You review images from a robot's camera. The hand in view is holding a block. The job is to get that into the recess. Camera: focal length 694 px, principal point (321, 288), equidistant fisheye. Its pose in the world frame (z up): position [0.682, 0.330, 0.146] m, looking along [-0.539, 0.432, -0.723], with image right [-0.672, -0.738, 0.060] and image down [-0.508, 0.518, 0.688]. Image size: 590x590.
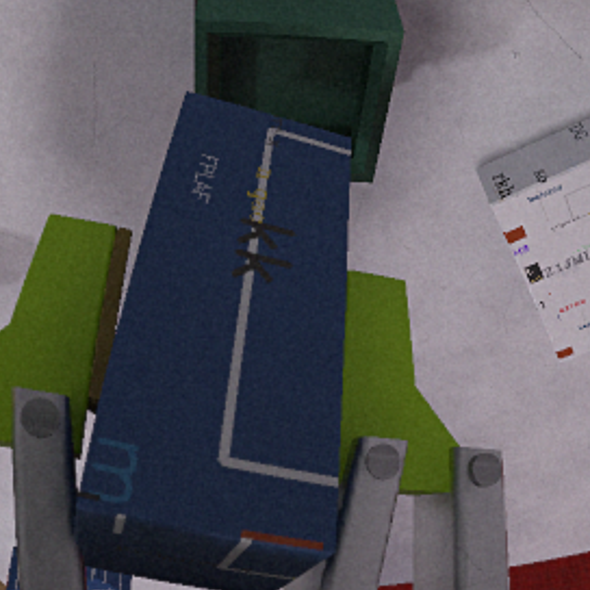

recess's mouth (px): (292, 107)
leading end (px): (248, 171)
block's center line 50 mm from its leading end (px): (199, 473)
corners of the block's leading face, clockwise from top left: (186, 89), (351, 136), (299, 240), (158, 203)
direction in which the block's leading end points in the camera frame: [0.05, -0.79, 0.61]
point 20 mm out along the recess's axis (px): (294, 184)
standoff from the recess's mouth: 17 mm
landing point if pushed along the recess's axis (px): (251, 105)
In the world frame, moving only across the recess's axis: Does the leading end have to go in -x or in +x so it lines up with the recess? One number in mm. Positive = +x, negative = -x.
-5
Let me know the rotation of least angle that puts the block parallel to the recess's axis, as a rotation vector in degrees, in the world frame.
[5, -3, 1]
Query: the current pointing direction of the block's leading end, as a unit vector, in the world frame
[0.04, -0.19, -0.98]
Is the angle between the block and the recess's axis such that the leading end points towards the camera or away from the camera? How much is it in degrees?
towards, 1°
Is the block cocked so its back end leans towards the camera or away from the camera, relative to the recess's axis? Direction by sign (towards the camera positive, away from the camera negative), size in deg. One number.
-1
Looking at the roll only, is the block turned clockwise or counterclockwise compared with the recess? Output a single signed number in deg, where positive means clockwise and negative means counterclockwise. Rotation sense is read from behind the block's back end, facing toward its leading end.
13
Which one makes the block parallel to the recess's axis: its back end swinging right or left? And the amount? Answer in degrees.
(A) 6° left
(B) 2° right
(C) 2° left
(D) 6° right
D
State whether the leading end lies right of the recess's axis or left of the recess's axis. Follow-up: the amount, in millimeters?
left, 7 mm
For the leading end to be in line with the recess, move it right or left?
right
